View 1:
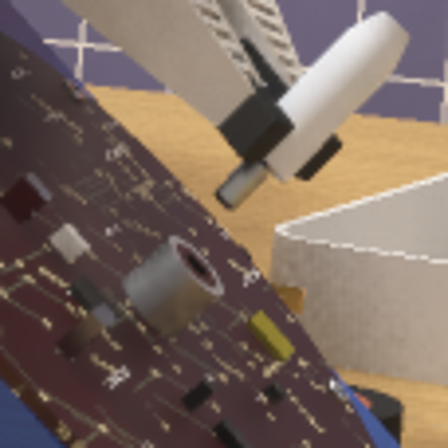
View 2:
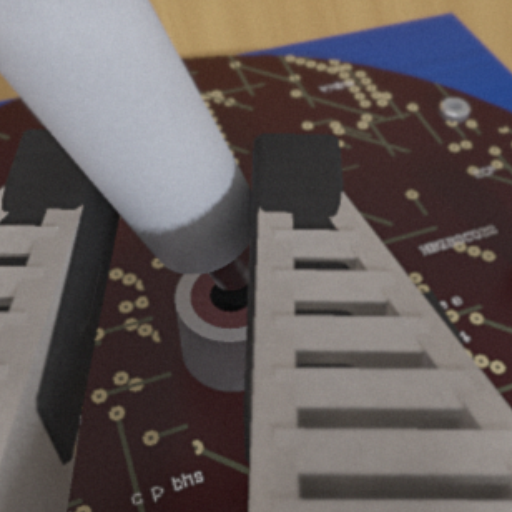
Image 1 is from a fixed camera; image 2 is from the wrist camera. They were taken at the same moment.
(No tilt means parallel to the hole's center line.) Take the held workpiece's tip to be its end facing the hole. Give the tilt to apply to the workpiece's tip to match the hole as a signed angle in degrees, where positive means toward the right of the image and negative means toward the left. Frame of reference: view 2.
-17°
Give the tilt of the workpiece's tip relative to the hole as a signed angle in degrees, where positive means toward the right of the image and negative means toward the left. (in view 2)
+17°
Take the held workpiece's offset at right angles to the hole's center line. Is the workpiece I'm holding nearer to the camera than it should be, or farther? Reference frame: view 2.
It's nearer than it should be.
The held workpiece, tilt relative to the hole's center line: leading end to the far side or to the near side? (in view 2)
Far side
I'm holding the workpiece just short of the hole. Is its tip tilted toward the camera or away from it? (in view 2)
Away from the camera.
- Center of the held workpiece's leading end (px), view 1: (221, 203)
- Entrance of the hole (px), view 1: (196, 265)
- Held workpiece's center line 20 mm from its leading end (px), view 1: (295, 127)
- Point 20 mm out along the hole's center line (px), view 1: (273, 195)
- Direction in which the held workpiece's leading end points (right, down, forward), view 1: [-0.68, 0.69, -0.24]
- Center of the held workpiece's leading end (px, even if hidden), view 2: (236, 271)
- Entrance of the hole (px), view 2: (231, 294)
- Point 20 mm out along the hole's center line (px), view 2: (226, 185)
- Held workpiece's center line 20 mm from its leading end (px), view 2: (170, 173)
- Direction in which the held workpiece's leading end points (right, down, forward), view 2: [0.25, 0.51, 0.82]
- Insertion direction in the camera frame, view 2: [-0.03, 0.69, 0.73]
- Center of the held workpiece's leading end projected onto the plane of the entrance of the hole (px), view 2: (238, 328)
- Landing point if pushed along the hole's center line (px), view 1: (178, 243)
